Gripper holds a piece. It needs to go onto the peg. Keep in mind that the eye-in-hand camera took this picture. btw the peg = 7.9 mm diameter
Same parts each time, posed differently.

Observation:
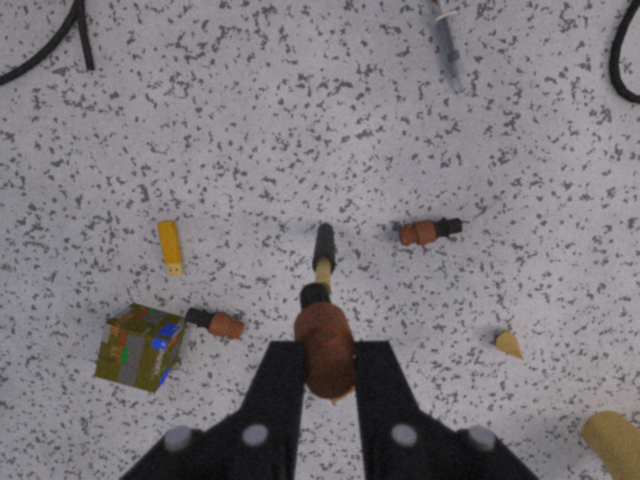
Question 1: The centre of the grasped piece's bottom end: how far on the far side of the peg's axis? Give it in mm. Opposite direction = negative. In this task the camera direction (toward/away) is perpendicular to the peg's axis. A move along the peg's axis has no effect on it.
0
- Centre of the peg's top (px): (322, 290)

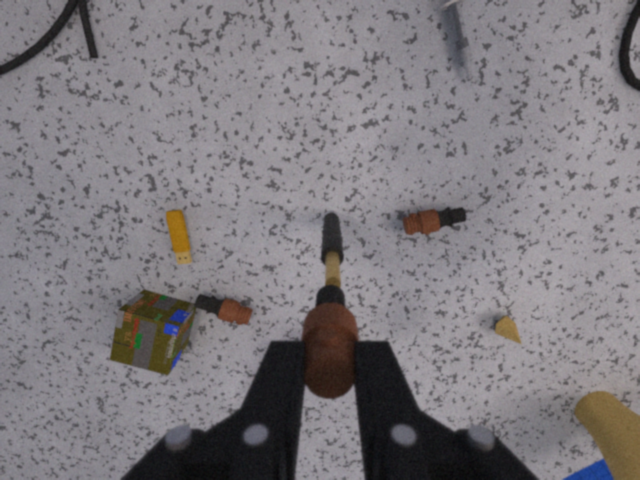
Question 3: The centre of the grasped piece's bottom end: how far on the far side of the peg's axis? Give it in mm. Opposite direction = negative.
1
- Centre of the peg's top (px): (333, 284)

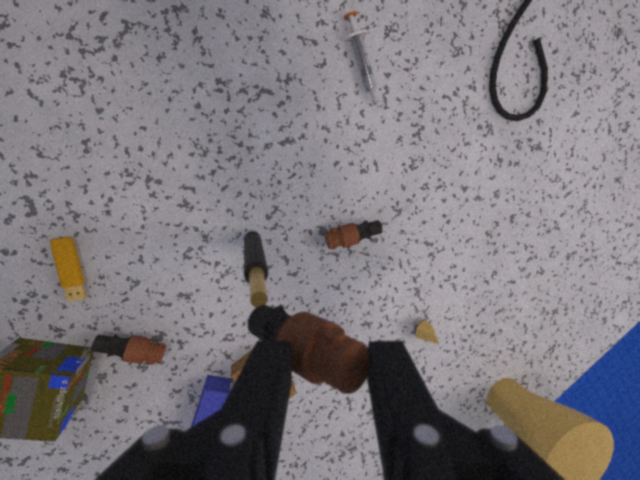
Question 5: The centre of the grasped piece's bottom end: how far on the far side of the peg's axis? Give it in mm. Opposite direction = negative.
3
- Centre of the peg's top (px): (259, 299)

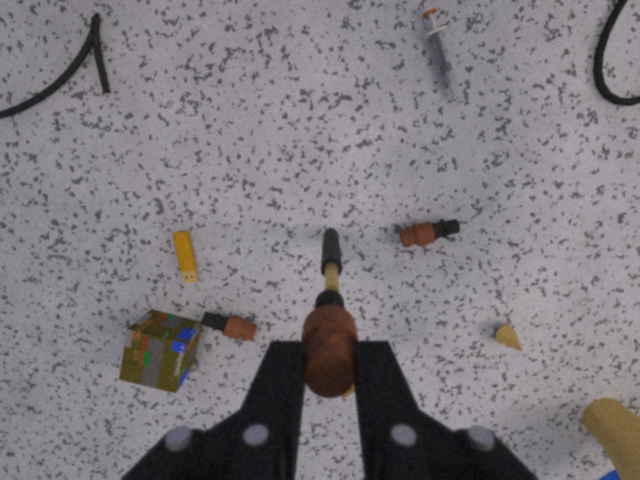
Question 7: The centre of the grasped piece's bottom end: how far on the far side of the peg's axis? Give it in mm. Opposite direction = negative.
-4
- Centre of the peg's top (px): (331, 292)

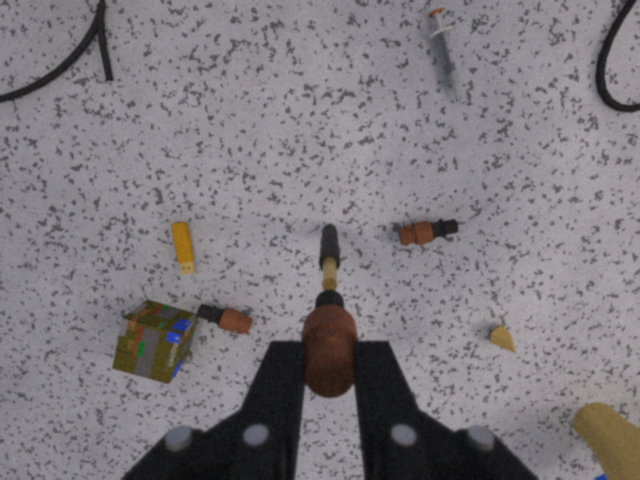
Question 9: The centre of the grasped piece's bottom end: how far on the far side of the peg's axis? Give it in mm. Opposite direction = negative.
0
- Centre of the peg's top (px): (329, 285)

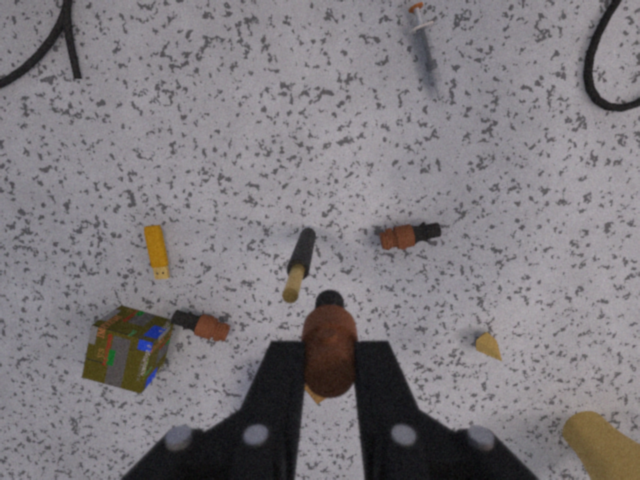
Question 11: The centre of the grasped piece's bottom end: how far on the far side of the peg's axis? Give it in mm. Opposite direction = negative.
-4
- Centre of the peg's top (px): (290, 295)

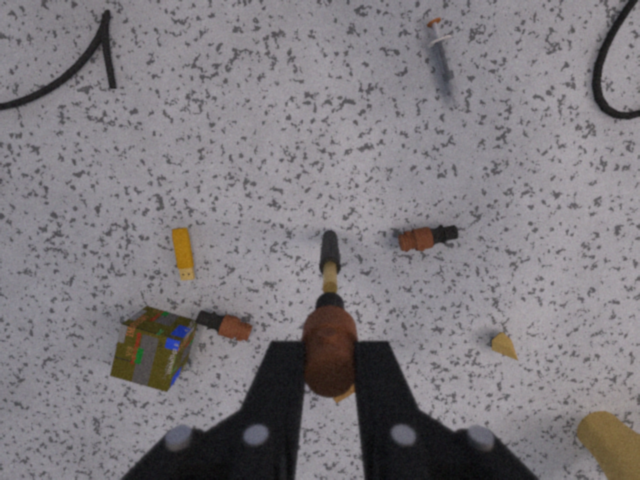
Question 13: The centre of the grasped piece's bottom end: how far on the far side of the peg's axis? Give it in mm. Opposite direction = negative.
0
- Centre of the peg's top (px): (330, 288)

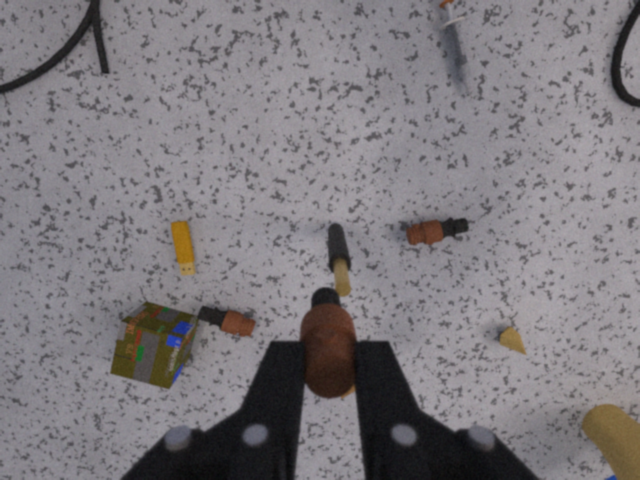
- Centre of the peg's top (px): (343, 289)
